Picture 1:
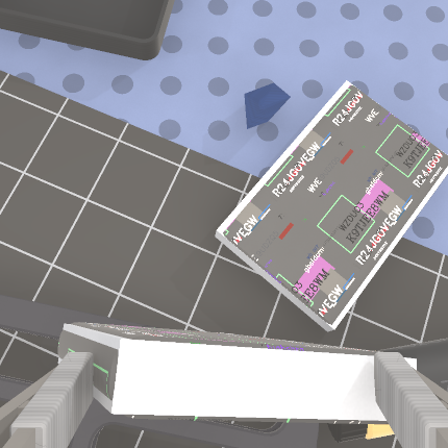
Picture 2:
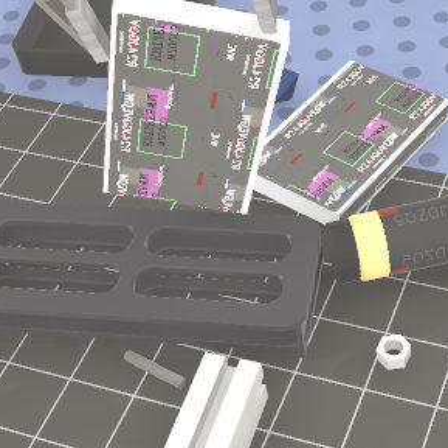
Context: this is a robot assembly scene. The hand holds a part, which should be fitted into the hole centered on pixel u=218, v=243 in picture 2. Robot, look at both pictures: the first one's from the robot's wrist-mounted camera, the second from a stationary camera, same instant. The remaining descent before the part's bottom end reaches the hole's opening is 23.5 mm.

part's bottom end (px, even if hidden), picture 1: (154, 349)
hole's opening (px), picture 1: (198, 393)
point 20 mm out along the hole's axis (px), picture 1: (199, 394)
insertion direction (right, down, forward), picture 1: [-0.08, 0.37, 0.93]
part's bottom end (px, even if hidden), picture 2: (176, 192)
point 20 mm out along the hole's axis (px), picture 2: (212, 217)
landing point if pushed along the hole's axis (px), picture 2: (184, 223)
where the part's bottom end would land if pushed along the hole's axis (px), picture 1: (156, 351)

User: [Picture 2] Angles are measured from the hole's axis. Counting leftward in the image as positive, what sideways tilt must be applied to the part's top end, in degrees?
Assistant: 15°

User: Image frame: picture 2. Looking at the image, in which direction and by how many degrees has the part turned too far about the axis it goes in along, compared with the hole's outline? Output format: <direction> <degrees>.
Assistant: counterclockwise 8

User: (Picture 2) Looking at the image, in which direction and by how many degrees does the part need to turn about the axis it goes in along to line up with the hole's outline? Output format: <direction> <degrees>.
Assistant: clockwise 8

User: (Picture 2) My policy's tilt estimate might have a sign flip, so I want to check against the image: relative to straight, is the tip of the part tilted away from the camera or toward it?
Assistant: The tip is tilted away from the camera.

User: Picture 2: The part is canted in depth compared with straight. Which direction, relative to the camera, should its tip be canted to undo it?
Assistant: Toward the camera

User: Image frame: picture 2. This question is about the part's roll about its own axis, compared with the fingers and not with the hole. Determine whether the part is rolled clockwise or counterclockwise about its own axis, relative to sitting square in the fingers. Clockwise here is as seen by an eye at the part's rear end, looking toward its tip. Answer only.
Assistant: clockwise

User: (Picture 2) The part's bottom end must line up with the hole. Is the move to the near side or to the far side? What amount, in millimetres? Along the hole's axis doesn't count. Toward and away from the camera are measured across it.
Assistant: 21.0 mm to the near side

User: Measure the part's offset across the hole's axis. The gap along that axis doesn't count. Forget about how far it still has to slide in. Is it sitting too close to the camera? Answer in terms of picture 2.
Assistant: No
